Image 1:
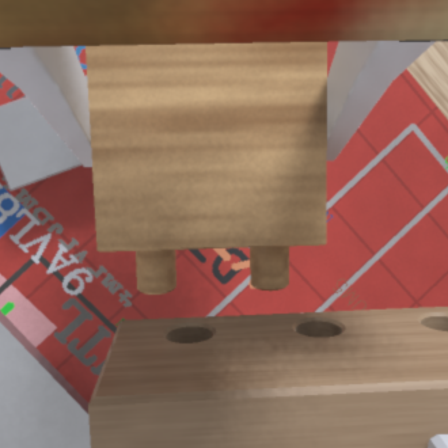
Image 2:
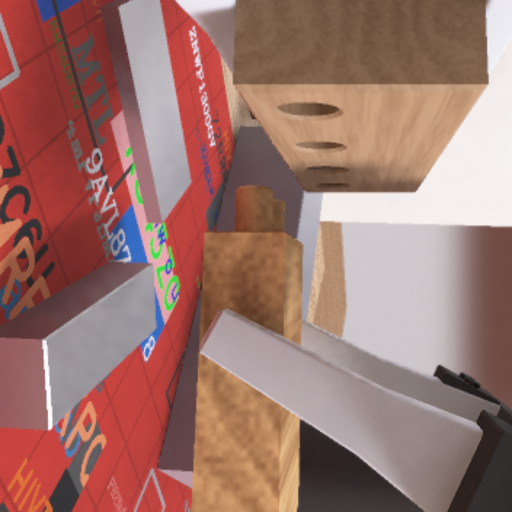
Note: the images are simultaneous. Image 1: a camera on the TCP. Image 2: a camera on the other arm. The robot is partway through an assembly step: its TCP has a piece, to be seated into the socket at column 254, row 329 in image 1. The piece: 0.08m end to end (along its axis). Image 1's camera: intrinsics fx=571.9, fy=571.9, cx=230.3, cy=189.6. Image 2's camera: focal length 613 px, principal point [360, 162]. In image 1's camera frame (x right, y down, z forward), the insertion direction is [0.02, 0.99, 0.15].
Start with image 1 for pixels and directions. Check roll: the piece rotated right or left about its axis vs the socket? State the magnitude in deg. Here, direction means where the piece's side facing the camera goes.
Left, 1°

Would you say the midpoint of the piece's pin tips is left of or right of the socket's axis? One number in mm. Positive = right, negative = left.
-8.1

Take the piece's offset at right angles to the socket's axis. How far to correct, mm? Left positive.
-8.1 mm

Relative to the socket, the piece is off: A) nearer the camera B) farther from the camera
B

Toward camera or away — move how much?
16.8 mm toward the camera.
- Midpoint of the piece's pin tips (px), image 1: [213, 287]
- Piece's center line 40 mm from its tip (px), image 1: [208, 101]
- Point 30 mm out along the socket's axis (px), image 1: [251, 172]
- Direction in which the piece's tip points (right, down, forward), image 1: [0.02, 0.99, 0.15]
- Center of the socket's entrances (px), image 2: [329, 178]
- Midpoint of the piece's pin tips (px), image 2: [262, 194]
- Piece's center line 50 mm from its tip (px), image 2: [256, 404]
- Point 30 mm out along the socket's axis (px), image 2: [328, 306]
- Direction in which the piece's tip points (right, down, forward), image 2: [0.00, -0.98, 0.18]
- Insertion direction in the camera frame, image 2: [0.00, -0.98, 0.18]
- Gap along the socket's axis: 3.0 mm
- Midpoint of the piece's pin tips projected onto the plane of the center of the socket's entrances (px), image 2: [262, 183]
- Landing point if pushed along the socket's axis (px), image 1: [214, 300]
